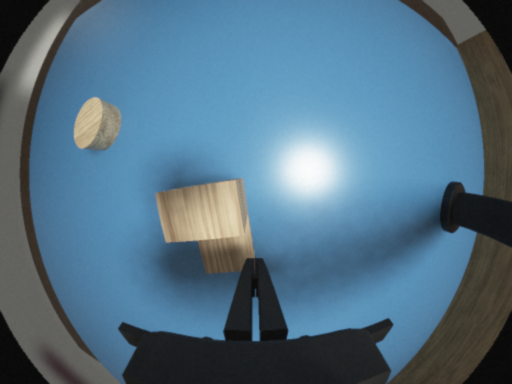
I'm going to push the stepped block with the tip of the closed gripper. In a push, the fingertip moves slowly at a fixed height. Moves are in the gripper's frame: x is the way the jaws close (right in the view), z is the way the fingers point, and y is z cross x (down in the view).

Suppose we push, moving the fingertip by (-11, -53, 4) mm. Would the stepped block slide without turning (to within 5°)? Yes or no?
No

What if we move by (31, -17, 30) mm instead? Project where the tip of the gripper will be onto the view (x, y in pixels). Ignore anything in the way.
(289, 230)

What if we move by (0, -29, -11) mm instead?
(254, 239)

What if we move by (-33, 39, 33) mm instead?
(223, 278)

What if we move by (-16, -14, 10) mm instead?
(233, 245)
